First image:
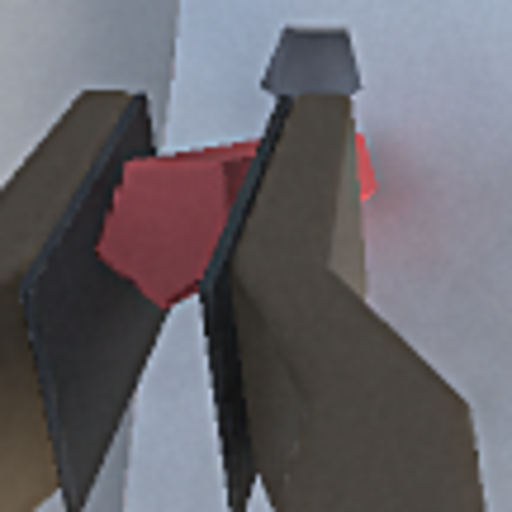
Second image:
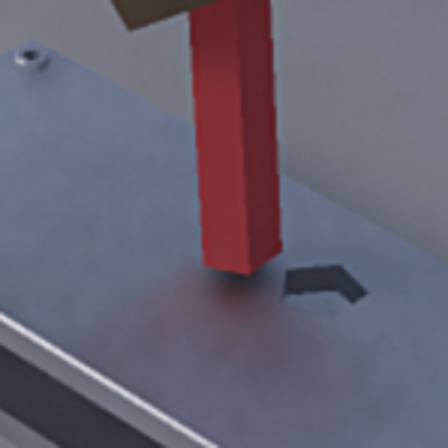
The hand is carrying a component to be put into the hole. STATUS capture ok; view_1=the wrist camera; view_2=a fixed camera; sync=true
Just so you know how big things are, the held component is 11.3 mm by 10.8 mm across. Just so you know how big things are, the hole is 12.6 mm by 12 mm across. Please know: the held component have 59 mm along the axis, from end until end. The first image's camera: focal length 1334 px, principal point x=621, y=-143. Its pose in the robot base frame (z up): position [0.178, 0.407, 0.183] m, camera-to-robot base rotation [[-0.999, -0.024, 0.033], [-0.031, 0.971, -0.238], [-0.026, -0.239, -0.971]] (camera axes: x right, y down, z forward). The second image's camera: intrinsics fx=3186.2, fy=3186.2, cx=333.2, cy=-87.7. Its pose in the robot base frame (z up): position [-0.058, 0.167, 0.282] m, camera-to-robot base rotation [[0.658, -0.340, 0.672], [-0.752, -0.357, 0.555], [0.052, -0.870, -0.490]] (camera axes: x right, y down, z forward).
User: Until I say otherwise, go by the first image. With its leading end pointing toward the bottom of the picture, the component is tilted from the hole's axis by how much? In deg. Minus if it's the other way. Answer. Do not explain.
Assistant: -4
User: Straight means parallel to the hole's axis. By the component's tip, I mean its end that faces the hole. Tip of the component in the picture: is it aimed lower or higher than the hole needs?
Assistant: higher
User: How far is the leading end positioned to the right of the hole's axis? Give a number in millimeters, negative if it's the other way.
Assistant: 3.4
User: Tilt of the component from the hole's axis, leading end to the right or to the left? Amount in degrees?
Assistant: 2° left
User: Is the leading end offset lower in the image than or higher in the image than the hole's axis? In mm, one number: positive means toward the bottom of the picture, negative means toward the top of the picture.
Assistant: 12.2
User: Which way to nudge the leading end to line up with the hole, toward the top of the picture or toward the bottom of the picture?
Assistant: Up
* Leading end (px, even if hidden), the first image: x=331, y=172
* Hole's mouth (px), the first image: x=312, y=70
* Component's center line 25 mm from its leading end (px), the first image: x=279, y=190
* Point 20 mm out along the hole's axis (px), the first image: x=265, y=54
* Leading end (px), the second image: x=240, y=253
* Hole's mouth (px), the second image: x=321, y=289
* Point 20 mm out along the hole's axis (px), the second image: x=329, y=169
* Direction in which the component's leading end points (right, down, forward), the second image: [0.03, 0.88, 0.47]
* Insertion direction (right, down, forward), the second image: [-0.05, 0.87, 0.49]
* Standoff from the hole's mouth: 1.7 mm
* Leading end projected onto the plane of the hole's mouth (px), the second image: x=239, y=264
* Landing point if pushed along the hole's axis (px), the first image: x=335, y=172
